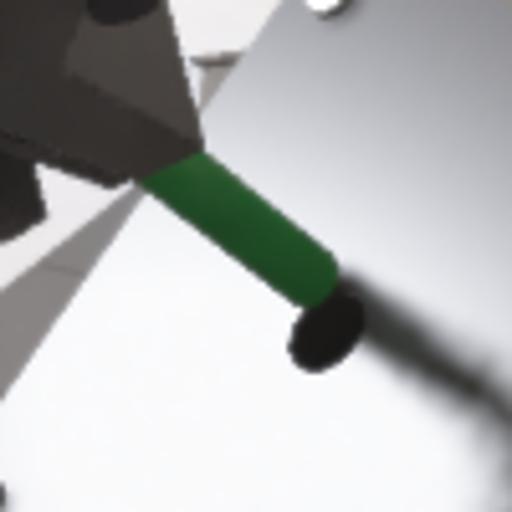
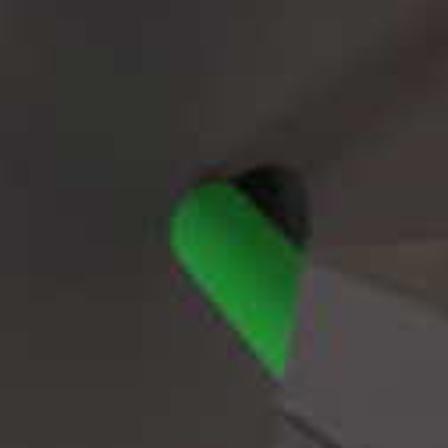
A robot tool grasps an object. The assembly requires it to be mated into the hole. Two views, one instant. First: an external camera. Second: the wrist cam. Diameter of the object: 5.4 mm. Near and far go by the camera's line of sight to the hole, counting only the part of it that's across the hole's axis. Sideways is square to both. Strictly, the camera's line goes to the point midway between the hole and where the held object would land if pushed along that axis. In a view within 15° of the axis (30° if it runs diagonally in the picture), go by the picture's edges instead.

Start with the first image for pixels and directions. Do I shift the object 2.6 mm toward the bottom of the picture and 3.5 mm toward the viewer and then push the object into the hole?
Yes. It's already straight, so go ahead.
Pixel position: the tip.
[313, 280]
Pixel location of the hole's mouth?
[326, 331]
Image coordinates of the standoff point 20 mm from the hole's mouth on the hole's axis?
[181, 214]
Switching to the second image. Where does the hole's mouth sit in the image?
[263, 222]
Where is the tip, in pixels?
[209, 225]
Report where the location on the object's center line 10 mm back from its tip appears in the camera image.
[262, 282]
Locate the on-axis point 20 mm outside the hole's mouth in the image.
[375, 343]
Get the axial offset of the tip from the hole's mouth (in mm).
1.4
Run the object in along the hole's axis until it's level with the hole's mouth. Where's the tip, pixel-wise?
[203, 217]
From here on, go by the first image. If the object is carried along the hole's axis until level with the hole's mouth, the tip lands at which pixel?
[323, 288]
